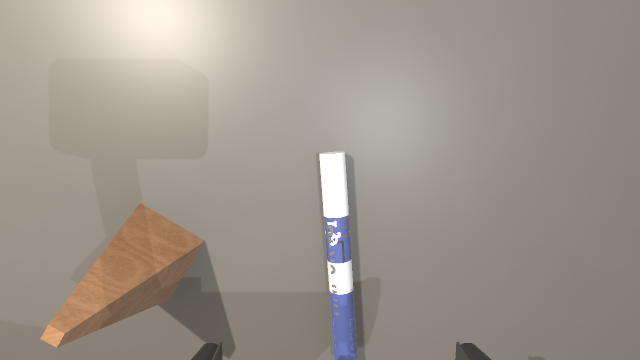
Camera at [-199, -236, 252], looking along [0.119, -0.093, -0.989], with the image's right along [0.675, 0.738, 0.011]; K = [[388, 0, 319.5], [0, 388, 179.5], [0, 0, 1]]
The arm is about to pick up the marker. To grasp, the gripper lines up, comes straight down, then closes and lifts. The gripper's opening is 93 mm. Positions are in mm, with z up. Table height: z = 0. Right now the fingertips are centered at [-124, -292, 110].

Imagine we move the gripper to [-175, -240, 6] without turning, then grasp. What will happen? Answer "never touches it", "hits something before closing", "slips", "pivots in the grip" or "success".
success
